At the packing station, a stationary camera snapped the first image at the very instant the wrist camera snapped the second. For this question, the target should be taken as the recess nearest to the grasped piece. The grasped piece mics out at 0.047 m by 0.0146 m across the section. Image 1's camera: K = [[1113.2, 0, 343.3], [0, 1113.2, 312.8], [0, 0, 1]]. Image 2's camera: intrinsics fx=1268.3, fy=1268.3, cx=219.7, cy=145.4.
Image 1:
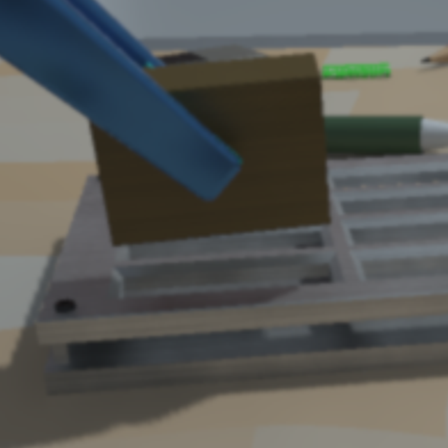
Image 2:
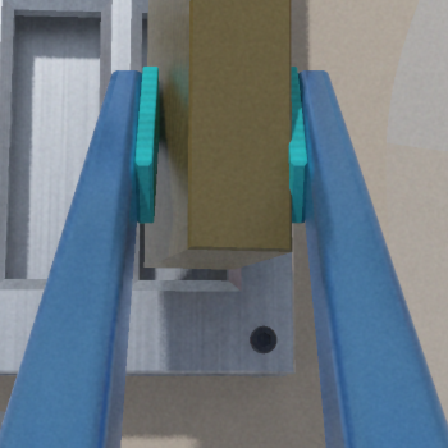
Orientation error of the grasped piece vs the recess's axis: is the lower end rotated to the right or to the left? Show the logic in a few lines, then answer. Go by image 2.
Lower end at (190, 124)
30 mm back along its center line: (234, 86)
If it were straight, that would be at (202, 76)
The difference has a component of 32.7 px to the right
At about 7.09 px/mm, that's 32.7 / 7.09 = 4.6 mm
Its tail end leans asin(4.6 / 30) = 9° that way, so its lower end points to the left
Answer: left
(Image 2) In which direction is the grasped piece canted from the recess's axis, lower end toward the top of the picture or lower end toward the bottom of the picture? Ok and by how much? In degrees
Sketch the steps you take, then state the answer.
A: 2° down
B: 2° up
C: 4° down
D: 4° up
Lower end at (190, 124)
30 mm back along its center line: (234, 86)
If it were straight, that would be at (202, 76)
The difference has a component of 8.1 px toward the bottom of the picture
At about 6.88 px/mm, that's 8.1 / 6.88 = 1.2 mm
Its tail end leans asin(1.2 / 30) = 2° that way, so its lower end points toward the top of the picture
Answer: B
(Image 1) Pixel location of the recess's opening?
(226, 274)
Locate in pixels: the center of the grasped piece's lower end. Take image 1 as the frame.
(221, 220)
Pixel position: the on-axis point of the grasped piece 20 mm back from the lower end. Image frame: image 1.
(211, 136)
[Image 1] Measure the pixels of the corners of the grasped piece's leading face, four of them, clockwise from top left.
(118, 217), (323, 196), (329, 224), (114, 246)
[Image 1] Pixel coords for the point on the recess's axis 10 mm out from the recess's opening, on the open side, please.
(222, 232)
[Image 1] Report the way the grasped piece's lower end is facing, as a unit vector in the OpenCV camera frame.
[0.05, 0.84, 0.54]
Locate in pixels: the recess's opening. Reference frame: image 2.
(185, 141)
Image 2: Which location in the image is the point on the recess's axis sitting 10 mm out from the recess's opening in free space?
(188, 128)
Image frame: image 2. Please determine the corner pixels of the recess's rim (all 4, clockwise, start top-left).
(142, 9), (228, 11), (229, 279), (139, 278)
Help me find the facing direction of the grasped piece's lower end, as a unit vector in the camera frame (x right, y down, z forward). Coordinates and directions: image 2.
[-0.23, 0.17, 0.96]
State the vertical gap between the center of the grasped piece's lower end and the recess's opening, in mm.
12.7
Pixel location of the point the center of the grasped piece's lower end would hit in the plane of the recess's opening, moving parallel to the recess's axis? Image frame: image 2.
(185, 141)
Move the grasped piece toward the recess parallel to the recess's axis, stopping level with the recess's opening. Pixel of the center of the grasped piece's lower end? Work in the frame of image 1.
(226, 274)
